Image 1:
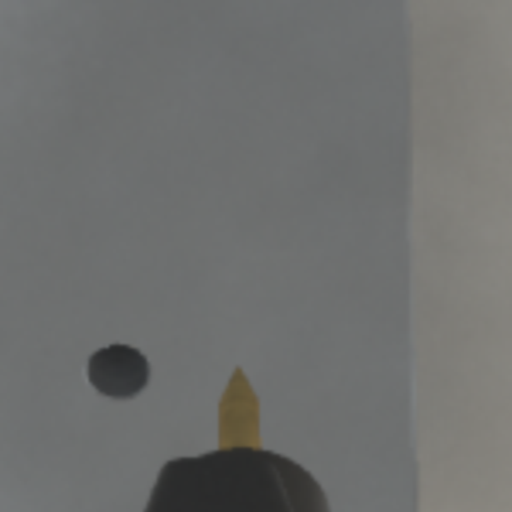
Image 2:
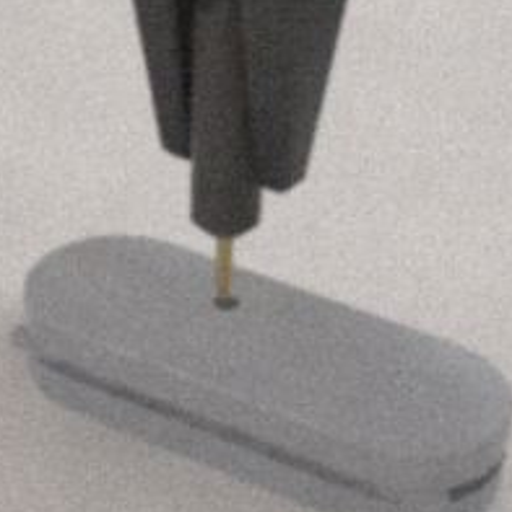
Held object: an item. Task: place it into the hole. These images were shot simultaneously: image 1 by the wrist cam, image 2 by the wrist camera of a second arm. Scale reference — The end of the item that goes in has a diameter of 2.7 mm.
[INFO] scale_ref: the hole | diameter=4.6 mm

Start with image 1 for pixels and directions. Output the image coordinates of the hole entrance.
(118, 372)
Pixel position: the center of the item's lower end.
(238, 369)
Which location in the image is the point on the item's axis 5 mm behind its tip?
(239, 412)
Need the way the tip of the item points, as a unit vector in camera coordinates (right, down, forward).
[0.00, -0.35, 0.94]
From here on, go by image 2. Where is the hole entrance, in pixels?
(226, 301)
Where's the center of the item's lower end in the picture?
(222, 302)
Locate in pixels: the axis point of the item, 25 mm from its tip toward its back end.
(227, 167)
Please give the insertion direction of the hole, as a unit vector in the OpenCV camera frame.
[-0.06, 0.79, 0.61]
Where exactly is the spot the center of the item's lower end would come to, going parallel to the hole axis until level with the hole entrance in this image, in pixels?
(221, 335)
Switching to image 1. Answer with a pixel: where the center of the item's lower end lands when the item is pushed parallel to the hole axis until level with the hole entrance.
(237, 315)
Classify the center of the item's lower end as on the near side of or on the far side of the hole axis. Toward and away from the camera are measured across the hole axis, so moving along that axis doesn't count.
near side
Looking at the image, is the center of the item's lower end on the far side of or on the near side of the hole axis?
near side
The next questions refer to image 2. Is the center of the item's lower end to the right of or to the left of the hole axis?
left
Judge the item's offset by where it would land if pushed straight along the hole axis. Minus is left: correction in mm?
0.6 mm
